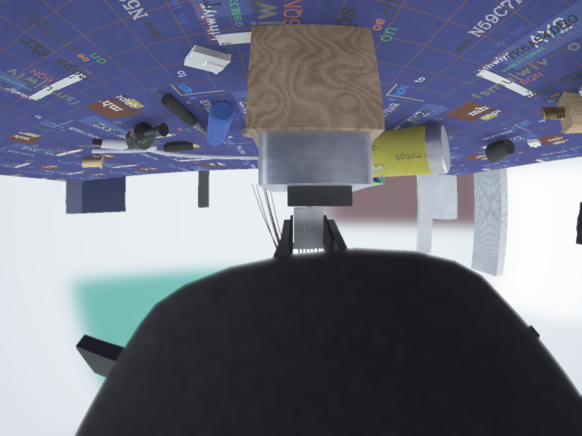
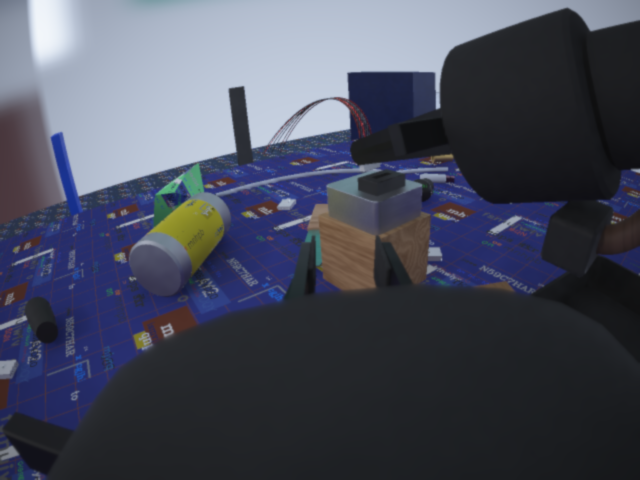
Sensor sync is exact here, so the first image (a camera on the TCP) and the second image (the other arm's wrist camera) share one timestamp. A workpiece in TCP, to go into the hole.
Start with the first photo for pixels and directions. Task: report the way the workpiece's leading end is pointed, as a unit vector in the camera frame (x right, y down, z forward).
[-0.01, -0.98, -0.19]
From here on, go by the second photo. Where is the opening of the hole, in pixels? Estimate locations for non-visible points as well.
[381, 175]
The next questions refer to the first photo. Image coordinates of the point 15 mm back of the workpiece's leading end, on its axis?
[308, 235]
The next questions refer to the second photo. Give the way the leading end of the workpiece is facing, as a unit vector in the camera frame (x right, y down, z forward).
[0.16, 0.93, 0.34]
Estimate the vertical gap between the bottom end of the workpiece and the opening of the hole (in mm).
0
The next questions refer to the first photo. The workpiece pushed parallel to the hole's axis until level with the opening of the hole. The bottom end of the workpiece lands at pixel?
[308, 206]
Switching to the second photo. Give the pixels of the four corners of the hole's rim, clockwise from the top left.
[371, 177], [387, 172], [392, 173], [376, 178]
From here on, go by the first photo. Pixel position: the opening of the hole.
[318, 206]
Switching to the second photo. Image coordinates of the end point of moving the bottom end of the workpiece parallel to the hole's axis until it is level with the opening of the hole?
[370, 169]
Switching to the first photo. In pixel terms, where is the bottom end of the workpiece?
[308, 207]
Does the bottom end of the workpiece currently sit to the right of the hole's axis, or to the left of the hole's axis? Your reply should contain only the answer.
Left
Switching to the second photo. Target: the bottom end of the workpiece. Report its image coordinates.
[370, 169]
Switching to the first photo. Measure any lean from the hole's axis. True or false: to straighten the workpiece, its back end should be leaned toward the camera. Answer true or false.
true
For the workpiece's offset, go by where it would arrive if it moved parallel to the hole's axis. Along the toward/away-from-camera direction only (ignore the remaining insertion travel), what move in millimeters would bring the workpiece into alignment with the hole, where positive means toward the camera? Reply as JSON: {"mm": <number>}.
{"mm": 14}
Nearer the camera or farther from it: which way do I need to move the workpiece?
Nearer the camera.
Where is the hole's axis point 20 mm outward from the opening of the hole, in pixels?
[318, 250]
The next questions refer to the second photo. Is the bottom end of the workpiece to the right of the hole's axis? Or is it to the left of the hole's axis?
Left
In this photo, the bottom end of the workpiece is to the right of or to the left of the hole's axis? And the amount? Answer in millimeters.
8 mm left
